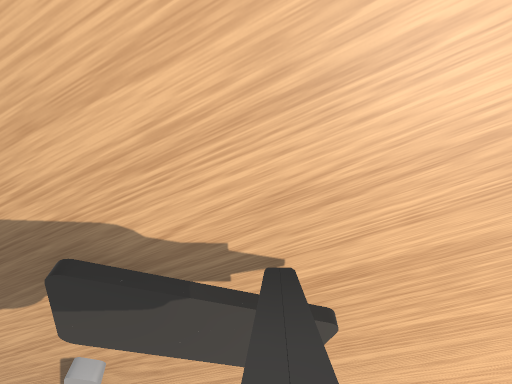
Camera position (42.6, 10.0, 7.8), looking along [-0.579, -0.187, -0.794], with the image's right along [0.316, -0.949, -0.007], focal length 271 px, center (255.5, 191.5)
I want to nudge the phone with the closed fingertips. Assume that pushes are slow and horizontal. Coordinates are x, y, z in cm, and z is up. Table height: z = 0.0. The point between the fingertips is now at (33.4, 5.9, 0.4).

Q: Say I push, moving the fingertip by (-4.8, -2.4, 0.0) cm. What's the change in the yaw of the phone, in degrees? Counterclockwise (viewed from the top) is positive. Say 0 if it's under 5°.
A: -18

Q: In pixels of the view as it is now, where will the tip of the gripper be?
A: (288, 328)

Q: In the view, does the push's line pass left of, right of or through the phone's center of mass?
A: Right of it
